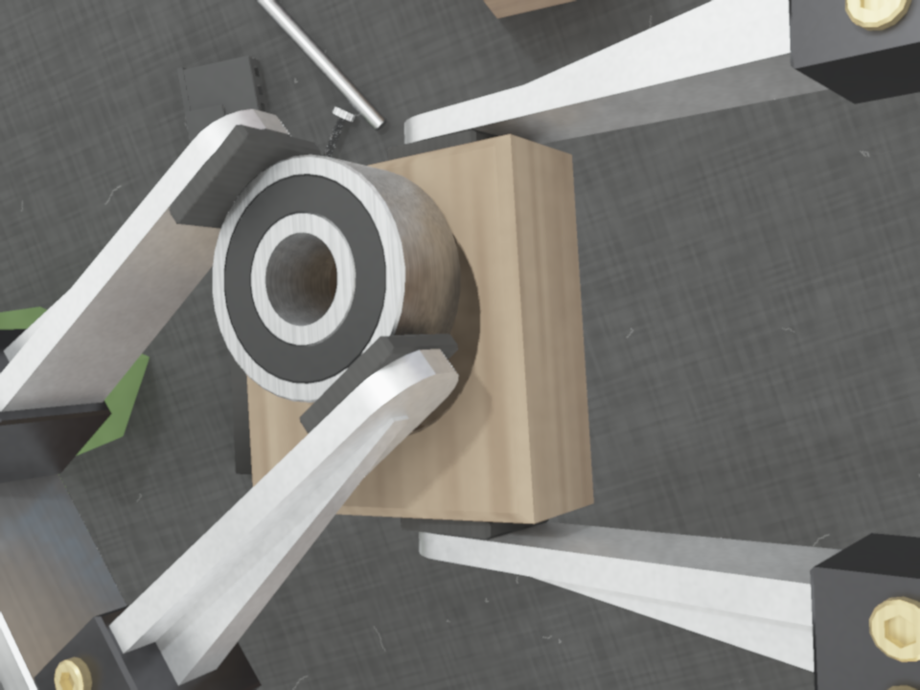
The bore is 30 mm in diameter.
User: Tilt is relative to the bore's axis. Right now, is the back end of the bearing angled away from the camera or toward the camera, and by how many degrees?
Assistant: Toward the camera, 4 degrees
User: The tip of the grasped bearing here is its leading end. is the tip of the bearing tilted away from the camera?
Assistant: yes
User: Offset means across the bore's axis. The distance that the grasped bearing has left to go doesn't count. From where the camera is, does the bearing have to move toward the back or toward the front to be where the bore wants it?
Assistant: front
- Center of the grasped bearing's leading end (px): (363, 282)
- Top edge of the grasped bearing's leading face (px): (367, 169)
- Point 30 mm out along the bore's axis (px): (197, 317)
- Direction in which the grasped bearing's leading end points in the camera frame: [0.51, -0.03, 0.86]
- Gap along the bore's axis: 1 mm
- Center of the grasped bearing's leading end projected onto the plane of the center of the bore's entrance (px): (368, 282)
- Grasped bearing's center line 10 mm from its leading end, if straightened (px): (310, 278)
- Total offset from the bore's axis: 5 mm
